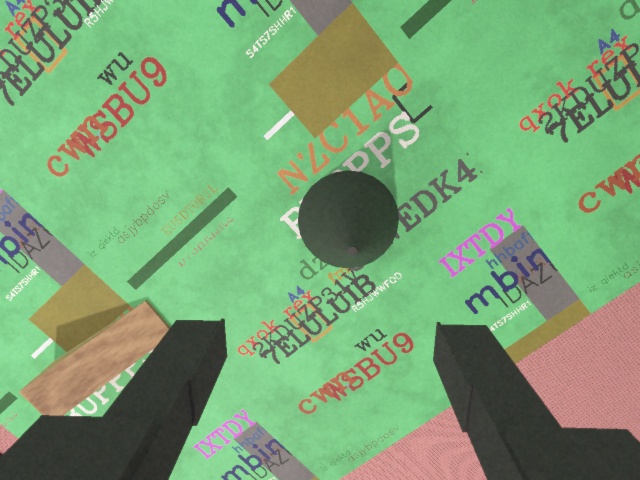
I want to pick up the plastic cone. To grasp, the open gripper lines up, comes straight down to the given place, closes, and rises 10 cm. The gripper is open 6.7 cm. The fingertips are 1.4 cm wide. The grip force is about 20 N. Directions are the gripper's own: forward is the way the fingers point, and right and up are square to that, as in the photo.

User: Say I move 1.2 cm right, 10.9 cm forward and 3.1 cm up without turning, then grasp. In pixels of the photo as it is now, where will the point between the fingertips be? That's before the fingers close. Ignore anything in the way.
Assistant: (353, 188)

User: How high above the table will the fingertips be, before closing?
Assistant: 4.0 cm

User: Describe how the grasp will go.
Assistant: The fingers miss it, and close on air.
